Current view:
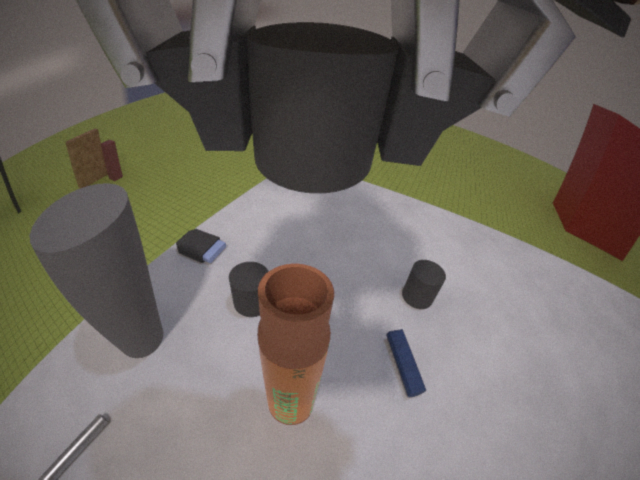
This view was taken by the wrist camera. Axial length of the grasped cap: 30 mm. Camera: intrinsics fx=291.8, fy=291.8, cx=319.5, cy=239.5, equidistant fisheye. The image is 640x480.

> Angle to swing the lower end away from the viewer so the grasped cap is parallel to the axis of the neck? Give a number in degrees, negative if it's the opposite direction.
-13
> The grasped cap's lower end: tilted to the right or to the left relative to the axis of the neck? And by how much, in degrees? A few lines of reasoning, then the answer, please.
Lower end at [313, 154]
20 mm back along its center line: [319, 78]
If it were straight, that would be at [321, 73]
The difference has a component of 1.7 px to the left
At about 4.72 px/mm, that's 1.7 / 4.72 = 0.4 mm
Its rear end leans asin(0.4 / 20) = 1° that way, so its lower end points to the right
Answer: right, 1°
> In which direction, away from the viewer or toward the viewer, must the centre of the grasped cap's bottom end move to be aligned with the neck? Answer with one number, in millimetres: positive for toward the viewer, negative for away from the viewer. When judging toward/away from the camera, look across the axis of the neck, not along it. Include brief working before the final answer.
Lower end at [313, 154], neck at [296, 289]
Gap along the axis ≈ 39.6 mm
Pushed straight on, it lands at [303, 269]
Its miss has a component of 20.0 px away from the viewer
Scale that way ≈ 2.32 px/mm
Offset = 20.0 / 2.32 = 8.6 mm
Answer: 8.6
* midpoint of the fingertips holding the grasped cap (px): [315, 134]
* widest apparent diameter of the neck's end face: 74 px
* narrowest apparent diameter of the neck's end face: 55 px
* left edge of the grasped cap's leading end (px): [255, 151]
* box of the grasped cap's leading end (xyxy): [254, 125, 371, 194]
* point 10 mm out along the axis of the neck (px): [297, 265]
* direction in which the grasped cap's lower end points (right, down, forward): [-0.08, 0.61, 0.79]
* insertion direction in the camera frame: [-0.10, 0.77, 0.63]
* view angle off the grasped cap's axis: 55°
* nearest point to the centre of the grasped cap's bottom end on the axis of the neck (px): [304, 168]
